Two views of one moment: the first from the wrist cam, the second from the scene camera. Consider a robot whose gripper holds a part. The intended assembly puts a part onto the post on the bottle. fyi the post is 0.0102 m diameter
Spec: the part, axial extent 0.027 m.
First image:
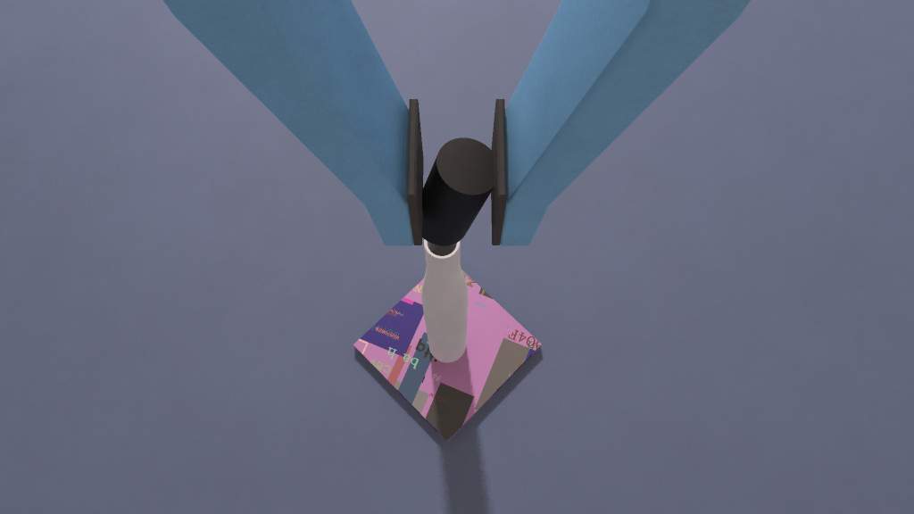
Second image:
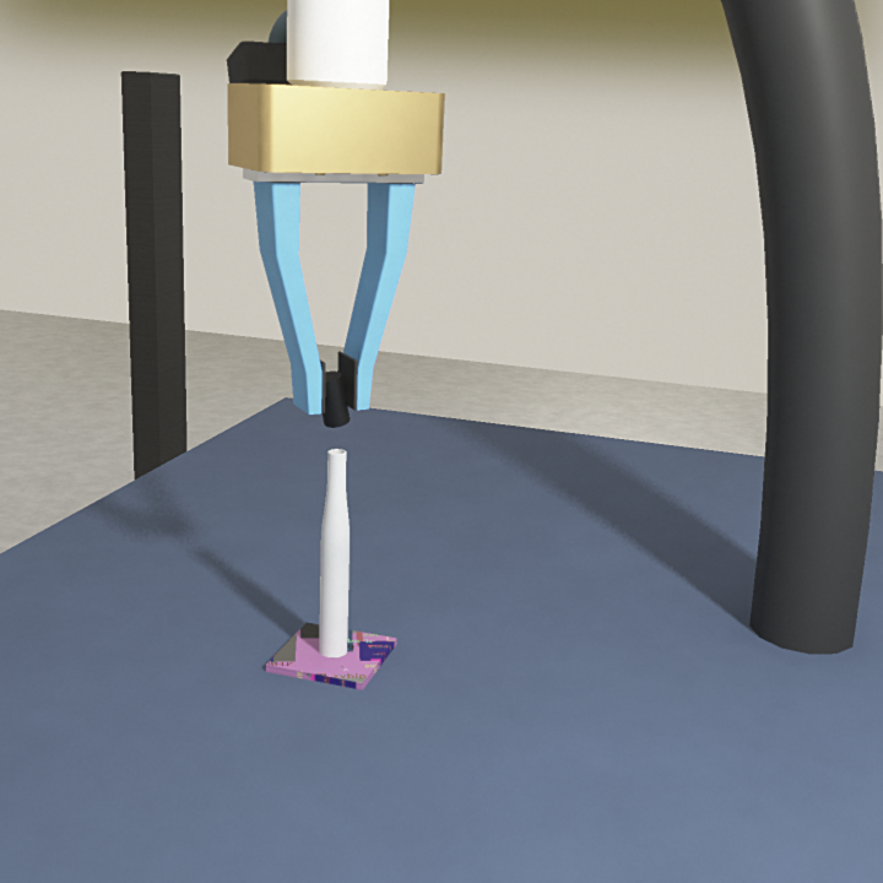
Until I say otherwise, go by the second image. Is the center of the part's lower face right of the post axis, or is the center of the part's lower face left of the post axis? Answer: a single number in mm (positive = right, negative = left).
0
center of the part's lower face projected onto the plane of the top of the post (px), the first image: [441, 244]
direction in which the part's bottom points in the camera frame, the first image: [-0.25, 0.40, 0.88]
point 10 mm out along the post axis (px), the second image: [337, 434]
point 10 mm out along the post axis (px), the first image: [441, 228]
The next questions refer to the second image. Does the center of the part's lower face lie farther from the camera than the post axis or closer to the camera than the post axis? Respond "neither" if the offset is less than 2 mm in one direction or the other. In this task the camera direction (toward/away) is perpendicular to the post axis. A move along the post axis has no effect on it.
neither
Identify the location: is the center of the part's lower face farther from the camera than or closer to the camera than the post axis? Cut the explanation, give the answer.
farther
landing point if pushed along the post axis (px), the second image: [336, 451]
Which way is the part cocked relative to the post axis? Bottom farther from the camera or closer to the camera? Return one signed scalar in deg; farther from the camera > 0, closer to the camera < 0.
9
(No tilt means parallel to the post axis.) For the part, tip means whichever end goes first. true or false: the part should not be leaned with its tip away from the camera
true
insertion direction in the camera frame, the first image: [0.00, 0.35, 0.94]
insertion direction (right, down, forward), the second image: [-0.05, 0.96, 0.28]
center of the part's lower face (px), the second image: [337, 421]
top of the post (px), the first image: [442, 242]
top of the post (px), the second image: [337, 451]
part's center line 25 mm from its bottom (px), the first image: [465, 171]
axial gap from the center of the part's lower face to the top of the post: 17 mm
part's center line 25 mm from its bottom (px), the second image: [328, 380]
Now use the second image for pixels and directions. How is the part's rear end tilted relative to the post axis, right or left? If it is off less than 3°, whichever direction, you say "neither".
left
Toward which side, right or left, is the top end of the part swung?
left
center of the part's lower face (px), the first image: [440, 220]
